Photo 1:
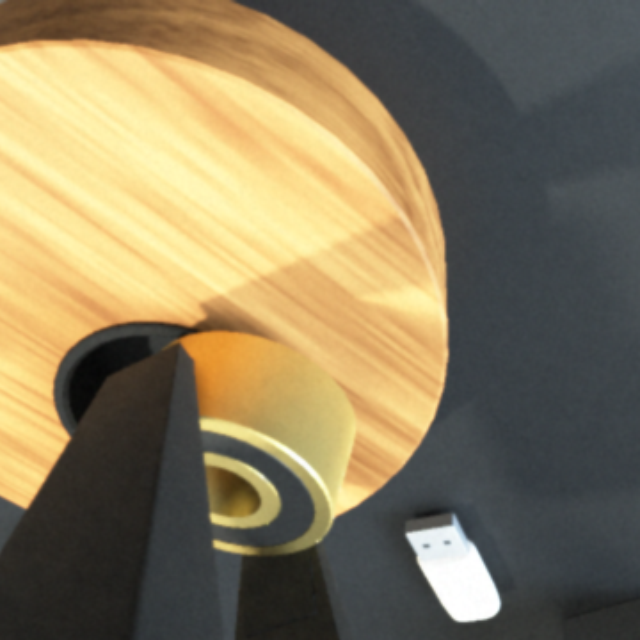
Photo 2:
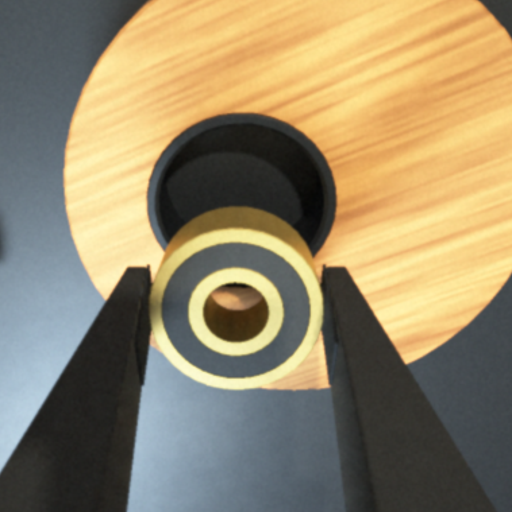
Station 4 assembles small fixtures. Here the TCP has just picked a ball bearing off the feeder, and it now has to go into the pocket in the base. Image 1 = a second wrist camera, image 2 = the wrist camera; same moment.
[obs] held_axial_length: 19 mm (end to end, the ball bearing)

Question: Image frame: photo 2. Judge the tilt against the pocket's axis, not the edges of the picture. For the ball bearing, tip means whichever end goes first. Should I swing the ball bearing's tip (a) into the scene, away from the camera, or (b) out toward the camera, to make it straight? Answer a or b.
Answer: b
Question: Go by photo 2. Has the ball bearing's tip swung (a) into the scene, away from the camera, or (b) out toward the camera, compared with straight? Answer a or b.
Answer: a
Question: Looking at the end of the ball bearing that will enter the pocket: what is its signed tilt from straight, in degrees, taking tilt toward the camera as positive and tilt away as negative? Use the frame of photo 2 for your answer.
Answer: -10°
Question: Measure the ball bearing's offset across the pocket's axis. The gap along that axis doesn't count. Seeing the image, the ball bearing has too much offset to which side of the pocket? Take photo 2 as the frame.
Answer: The left
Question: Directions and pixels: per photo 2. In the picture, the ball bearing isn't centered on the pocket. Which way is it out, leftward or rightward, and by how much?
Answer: Leftward, 1.2 mm
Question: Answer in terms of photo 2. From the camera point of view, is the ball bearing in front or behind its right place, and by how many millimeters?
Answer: Behind, 18.9 mm
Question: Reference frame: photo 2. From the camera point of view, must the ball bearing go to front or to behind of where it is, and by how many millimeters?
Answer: To front, 18.9 mm
